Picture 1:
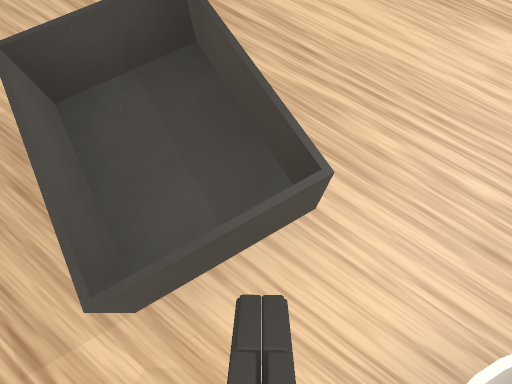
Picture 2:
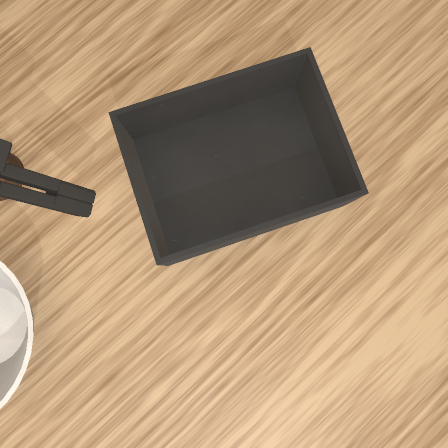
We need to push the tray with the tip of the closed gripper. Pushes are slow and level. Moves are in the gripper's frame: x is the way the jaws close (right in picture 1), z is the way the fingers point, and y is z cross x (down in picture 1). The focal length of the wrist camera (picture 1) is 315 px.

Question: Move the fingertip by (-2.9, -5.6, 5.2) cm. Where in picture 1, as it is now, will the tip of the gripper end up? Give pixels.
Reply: (201, 145)

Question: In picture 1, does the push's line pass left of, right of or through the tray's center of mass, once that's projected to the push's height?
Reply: Right of it

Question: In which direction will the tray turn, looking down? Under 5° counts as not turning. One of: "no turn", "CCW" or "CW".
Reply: CCW
